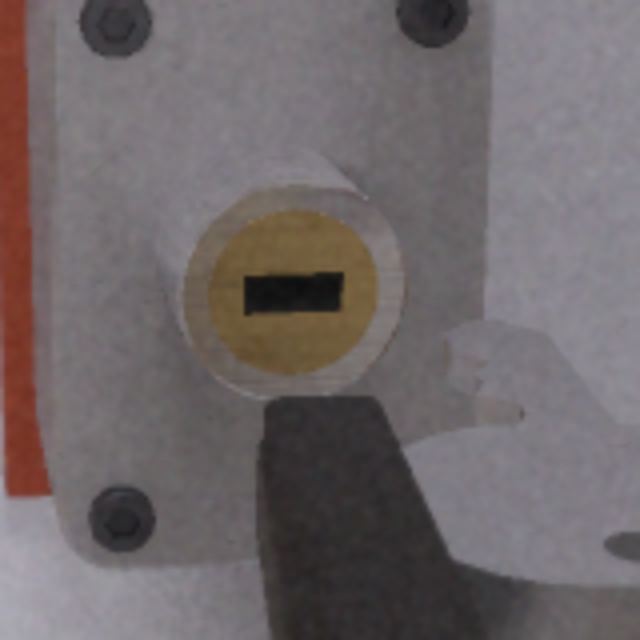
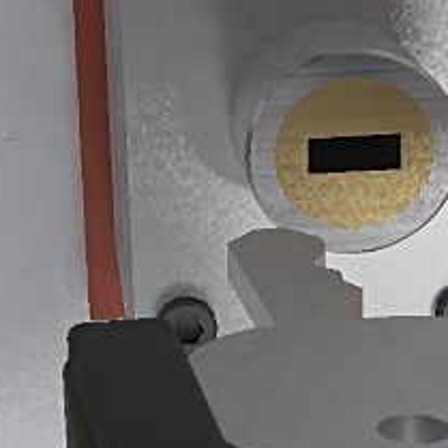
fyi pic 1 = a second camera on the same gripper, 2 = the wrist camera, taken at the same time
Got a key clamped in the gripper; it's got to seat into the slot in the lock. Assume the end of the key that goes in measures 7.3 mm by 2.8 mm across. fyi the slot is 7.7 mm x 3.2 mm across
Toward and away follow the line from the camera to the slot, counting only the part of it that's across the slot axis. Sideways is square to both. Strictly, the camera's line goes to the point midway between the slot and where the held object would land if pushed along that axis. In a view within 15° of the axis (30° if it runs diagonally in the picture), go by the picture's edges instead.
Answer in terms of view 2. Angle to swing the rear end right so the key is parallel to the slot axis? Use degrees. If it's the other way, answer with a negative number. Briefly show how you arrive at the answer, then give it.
Tip at [268, 245]
30 mm back along its center line: [369, 395]
If it were straight, that would be at [330, 395]
The difference has a component of 35.0 px right
At about 16.94 px/mm, that's 35.0 / 16.94 = 2.1 mm
Its rear end leans asin(2.1 / 30) = 4° that way, so its tip points left
Answer: -4
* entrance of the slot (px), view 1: [293, 293]
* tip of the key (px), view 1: [482, 340]
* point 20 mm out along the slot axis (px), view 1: [350, 377]
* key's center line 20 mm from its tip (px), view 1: [550, 443]
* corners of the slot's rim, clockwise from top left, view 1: [244, 275], [343, 271], [342, 310], [244, 315]
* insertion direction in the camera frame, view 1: [-0.08, -0.26, 0.96]
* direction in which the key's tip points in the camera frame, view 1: [0.00, -0.26, 0.97]
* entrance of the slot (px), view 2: [353, 153]
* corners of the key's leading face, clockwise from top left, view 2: [253, 229], [282, 227], [283, 262], [254, 264]
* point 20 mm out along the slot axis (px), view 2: [399, 221]
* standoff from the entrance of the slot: 18.7 mm
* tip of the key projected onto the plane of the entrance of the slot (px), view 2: [241, 179]
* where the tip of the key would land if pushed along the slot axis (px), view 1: [414, 266]

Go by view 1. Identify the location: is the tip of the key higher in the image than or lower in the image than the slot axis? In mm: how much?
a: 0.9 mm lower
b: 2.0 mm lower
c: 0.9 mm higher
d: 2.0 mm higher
d

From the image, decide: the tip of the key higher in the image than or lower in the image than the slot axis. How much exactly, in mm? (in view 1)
2.0 mm higher
